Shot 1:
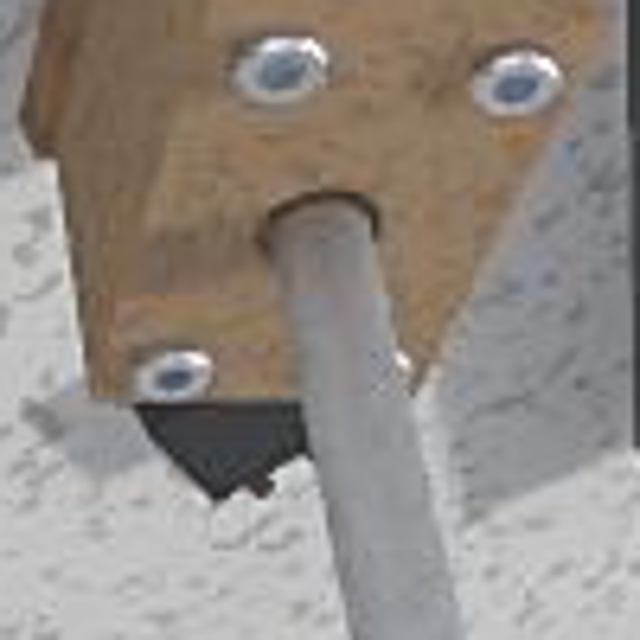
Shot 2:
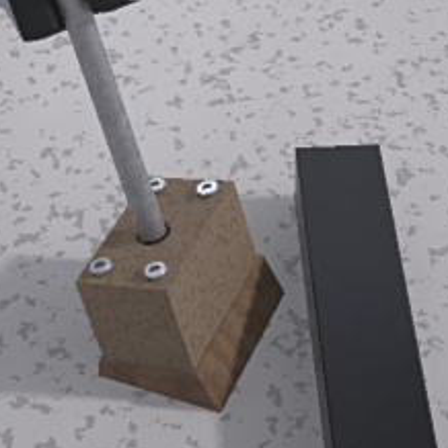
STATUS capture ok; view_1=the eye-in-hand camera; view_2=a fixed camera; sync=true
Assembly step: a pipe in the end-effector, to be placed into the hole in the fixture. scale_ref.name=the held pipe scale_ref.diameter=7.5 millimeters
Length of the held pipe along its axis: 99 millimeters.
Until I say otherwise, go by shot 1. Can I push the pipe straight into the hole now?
Yes. It's lined up and straight, so slide it straight in.
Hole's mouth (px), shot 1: [318, 233]
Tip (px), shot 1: [319, 234]
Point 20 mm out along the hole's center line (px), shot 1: [367, 452]
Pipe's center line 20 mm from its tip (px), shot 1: [367, 453]
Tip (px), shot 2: [153, 232]
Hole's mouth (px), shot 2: [153, 233]
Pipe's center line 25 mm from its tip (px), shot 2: [127, 158]
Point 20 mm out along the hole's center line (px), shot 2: [132, 174]
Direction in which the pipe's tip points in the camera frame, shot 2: [0.25, 0.86, 0.45]
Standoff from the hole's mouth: 0.0002 m
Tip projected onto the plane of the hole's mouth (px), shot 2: [153, 233]
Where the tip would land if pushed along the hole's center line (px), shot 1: [319, 232]
